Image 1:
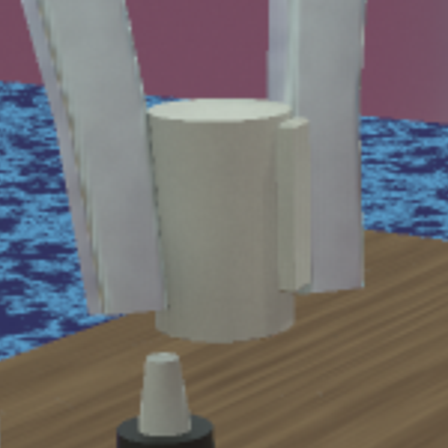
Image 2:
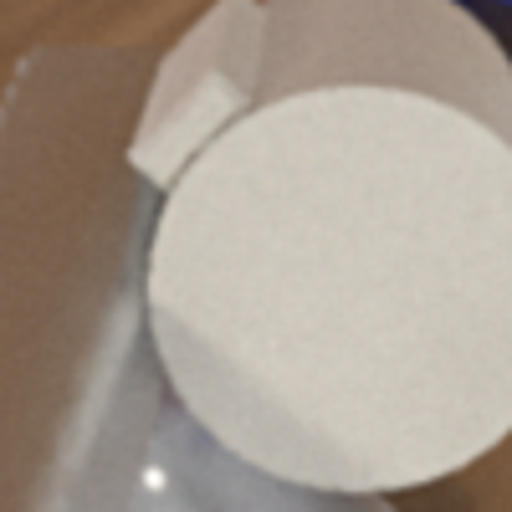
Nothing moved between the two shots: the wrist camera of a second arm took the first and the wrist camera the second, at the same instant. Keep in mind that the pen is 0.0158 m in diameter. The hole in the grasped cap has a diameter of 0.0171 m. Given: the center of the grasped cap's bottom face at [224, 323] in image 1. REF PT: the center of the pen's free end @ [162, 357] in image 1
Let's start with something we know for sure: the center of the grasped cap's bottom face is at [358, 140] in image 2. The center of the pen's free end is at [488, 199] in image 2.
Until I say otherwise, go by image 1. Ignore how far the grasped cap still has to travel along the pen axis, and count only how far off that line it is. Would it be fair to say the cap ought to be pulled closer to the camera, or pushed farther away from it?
pushed
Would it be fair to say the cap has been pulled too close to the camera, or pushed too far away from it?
pulled
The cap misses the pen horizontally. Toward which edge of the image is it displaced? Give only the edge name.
right
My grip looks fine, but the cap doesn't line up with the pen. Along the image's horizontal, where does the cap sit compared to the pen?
To the right of it.
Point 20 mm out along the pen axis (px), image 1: [157, 223]
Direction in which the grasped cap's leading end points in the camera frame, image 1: [0.00, 0.96, 0.29]
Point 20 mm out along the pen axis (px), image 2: [506, 292]
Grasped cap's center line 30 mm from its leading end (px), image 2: [358, 285]
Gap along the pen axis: 5.5 mm
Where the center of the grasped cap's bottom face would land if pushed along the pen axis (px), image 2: [358, 119]
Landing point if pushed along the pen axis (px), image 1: [225, 360]
